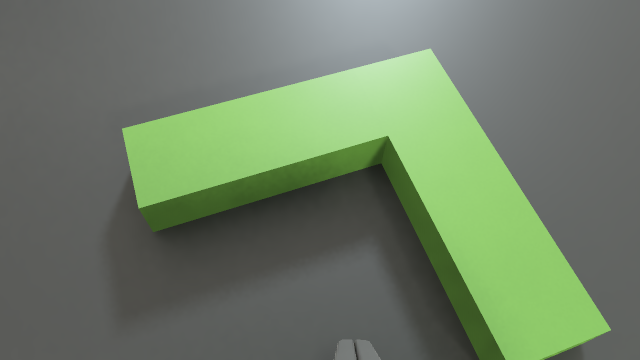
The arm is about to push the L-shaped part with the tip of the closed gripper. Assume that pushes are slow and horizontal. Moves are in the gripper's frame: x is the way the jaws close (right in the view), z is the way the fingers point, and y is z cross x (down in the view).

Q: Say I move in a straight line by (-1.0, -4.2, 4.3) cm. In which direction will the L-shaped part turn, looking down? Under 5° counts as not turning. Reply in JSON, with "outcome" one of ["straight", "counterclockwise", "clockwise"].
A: {"outcome": "clockwise"}

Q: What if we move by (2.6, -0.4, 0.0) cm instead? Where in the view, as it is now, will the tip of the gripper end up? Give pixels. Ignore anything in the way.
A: (472, 333)

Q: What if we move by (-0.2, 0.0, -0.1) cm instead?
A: (342, 350)
